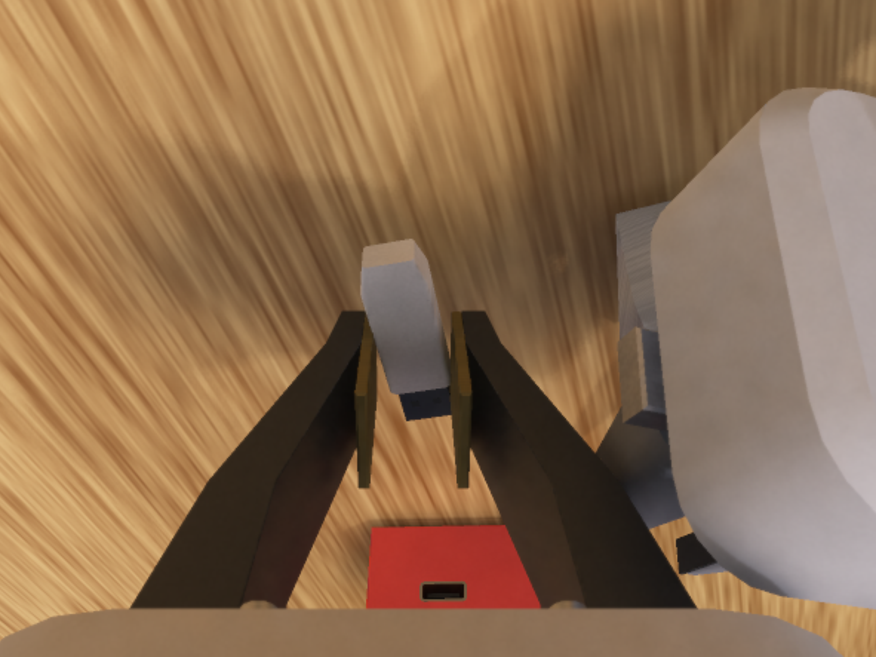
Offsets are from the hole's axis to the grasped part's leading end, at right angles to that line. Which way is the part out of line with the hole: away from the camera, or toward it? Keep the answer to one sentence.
It is out of line away from the camera.

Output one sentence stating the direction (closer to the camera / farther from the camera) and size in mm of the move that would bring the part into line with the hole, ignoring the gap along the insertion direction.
Move it 1 mm closer to the camera.

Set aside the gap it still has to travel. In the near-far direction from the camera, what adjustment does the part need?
Move it nearer the camera.

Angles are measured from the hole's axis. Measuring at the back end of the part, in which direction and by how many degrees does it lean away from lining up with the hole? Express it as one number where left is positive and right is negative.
+8°
